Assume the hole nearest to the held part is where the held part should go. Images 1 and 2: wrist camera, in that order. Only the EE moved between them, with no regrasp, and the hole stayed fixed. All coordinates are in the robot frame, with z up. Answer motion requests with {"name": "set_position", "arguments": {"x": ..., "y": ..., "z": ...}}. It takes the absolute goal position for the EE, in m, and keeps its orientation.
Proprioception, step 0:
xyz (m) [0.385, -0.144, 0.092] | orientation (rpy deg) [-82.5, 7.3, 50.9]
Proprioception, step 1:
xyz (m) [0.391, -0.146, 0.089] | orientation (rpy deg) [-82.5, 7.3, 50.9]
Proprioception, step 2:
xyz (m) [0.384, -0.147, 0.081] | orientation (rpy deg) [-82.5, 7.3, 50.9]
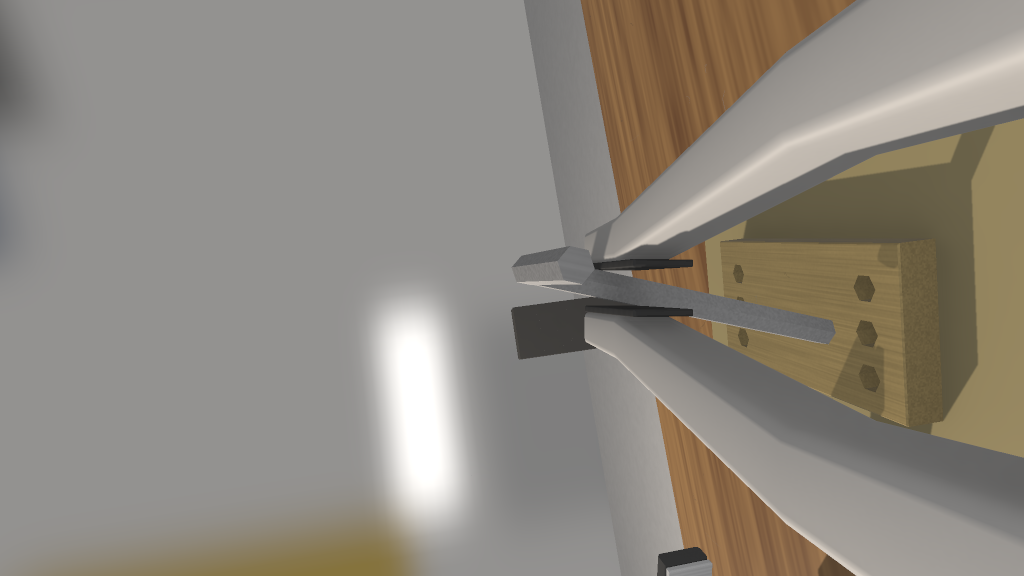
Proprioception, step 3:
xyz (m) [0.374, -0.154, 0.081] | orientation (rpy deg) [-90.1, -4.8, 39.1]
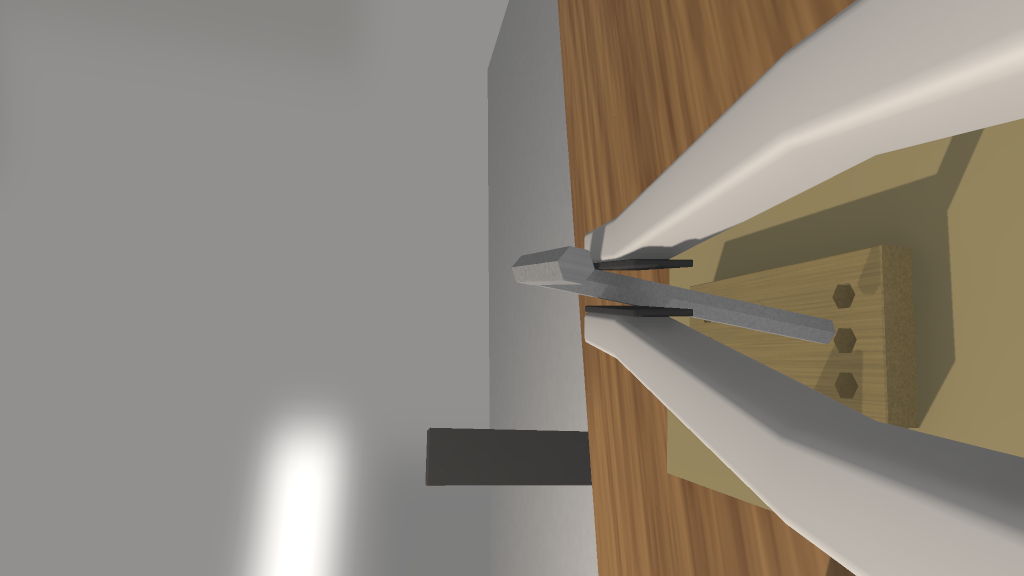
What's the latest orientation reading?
[-90.1, -4.8, 39.1]
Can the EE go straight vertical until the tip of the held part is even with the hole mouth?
{"name": "set_position", "arguments": {"x": 0.374, "y": -0.154, "z": 0.074}}
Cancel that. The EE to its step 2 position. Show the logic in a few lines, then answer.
Now at [0.374, -0.154, 0.081]
Move by [0.010, 0.007, 0.000]
x: 0.374 + 0.010 = 0.384
y: -0.154 + 0.007 = -0.147
z: 0.081 + 0.000 = 0.081
=> {"name": "set_position", "arguments": {"x": 0.384, "y": -0.147, "z": 0.081}}
